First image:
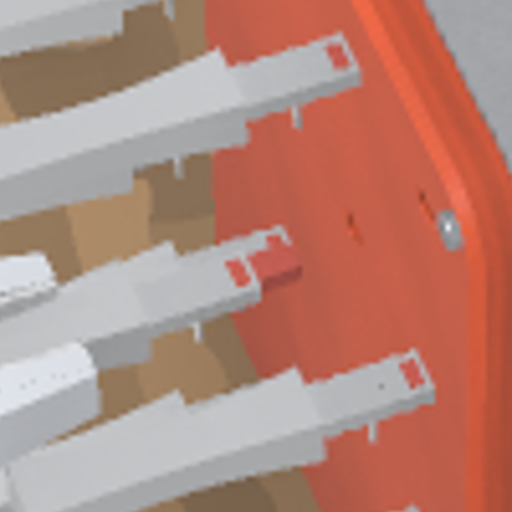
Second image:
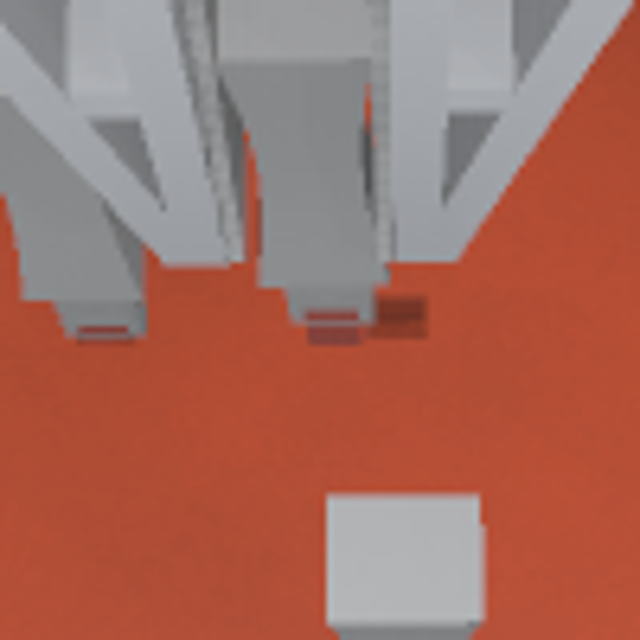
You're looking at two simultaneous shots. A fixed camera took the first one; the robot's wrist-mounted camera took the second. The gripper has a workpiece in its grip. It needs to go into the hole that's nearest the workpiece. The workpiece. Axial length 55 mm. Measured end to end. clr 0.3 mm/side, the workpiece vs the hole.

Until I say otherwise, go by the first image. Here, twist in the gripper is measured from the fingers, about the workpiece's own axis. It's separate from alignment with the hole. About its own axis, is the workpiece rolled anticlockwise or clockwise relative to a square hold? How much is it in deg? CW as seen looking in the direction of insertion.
Hard to tell from this view: probably between 26° clockwise and 6° anticlockwise. A closer look or another angle would help.
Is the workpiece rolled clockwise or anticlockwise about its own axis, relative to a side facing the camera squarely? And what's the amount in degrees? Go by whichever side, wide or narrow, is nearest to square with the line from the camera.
Unclear from this view: probably between 10° anticlockwise and 82° anticlockwise. I'd look again from closer, or from another side.
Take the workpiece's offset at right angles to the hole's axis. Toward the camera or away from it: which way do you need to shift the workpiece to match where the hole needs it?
Away
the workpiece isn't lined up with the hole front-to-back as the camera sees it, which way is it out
forward, toward the camera
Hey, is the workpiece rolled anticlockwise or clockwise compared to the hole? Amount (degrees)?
Unclear from this view: somewhere between 10° clockwise and 21° anticlockwise. A closer look or another angle would help.
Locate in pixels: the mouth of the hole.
(353, 229)
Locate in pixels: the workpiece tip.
(296, 260)
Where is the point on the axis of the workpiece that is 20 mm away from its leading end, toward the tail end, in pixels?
(134, 314)
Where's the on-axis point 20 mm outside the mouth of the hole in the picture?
(193, 281)
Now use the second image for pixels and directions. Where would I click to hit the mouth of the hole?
(397, 316)
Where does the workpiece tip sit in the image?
(335, 330)
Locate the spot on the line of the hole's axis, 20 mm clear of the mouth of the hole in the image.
(397, 220)
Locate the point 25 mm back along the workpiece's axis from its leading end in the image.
(319, 204)
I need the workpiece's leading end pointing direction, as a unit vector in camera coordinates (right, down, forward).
[0.00, 0.28, 0.96]
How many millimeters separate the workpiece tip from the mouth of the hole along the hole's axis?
8.9 mm
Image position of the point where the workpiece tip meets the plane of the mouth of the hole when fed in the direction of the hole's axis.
(338, 369)
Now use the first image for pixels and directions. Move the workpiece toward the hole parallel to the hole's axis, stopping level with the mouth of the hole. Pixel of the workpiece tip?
(368, 237)
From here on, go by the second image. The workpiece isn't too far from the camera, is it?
No, it isn't.
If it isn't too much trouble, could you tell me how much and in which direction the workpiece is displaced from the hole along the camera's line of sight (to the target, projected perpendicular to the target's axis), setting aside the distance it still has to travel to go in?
4.1 mm toward the camera
